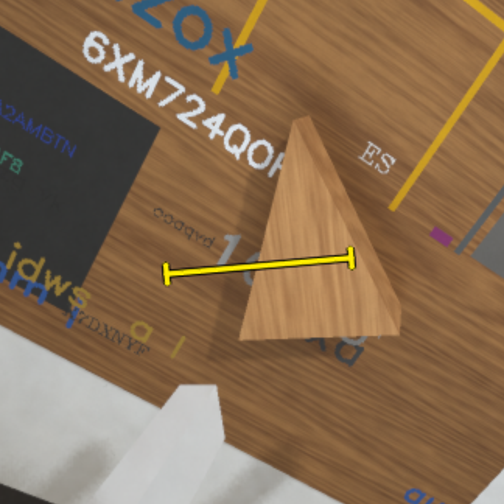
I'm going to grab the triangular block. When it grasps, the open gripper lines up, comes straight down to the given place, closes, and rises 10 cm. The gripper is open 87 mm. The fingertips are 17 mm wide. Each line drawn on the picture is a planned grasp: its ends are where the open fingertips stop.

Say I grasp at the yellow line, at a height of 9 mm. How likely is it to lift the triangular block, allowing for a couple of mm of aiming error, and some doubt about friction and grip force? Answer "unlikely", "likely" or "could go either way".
unlikely
